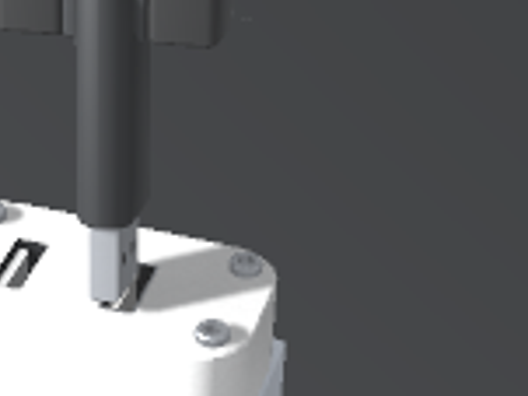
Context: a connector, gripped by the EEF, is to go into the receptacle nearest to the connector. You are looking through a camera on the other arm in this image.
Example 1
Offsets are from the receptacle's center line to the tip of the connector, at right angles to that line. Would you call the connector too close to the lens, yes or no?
Yes

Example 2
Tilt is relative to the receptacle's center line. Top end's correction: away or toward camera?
toward

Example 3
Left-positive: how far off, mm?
2 mm

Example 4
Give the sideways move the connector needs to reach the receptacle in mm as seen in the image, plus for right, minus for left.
+2 mm
